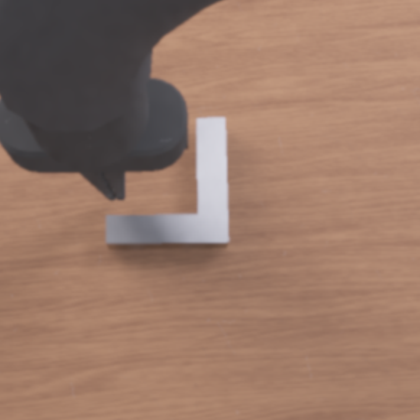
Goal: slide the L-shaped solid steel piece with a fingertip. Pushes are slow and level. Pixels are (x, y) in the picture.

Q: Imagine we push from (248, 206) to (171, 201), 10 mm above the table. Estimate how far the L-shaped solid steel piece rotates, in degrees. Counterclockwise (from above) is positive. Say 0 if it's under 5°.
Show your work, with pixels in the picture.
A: In the picture, it goes mostly left.
The center of mass is at (187, 203).
The push's line passes through the center of mass.
Pushing left, through the center of mass, slides it with almost no turn.
Answer: 0
